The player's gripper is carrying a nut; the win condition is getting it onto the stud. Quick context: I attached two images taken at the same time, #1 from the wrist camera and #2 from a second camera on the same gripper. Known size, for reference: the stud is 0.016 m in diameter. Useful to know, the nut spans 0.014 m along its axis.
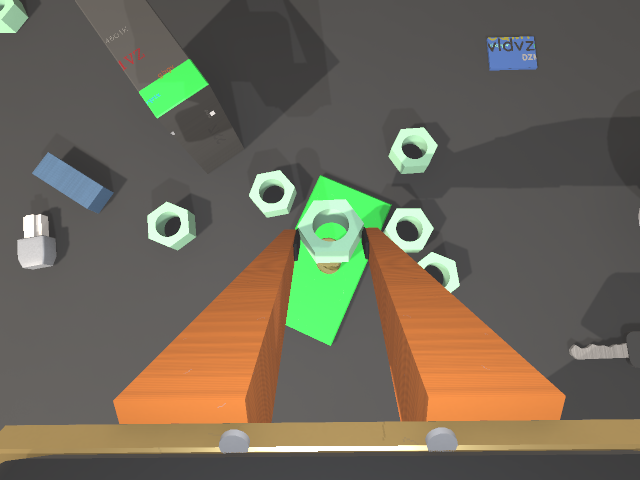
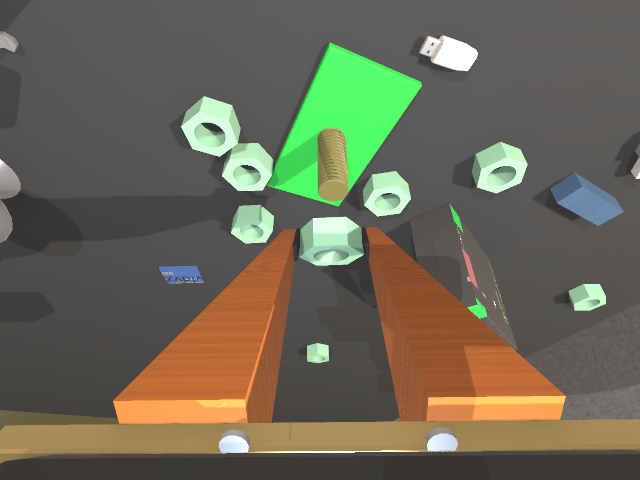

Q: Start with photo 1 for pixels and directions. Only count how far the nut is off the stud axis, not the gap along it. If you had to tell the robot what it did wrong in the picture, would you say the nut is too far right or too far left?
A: I'd say it's too far right.
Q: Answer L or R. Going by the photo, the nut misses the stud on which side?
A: R
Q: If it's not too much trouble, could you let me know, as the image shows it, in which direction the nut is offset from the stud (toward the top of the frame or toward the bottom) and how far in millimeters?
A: Toward the top of the frame, 3.6 mm
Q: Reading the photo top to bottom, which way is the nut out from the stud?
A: Toward the top
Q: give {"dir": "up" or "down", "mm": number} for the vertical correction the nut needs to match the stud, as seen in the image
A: {"dir": "down", "mm": 3.6}
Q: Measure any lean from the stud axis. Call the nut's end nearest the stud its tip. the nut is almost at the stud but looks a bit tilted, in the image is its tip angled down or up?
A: its tip is angled down.
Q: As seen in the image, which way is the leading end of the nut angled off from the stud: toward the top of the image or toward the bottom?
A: bottom
